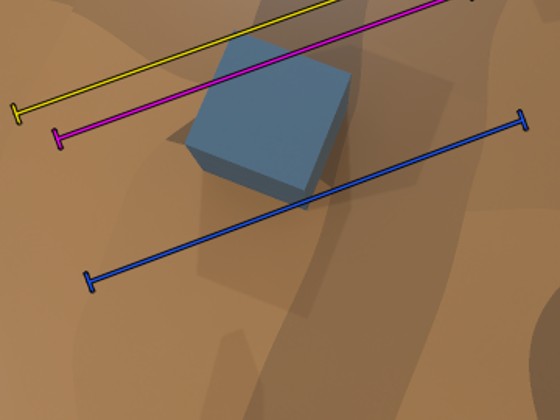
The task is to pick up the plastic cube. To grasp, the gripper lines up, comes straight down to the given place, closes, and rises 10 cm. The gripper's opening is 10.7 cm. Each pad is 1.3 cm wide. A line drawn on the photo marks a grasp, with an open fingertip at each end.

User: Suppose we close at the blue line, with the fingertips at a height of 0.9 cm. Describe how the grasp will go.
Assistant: It slips out as the fingers close.
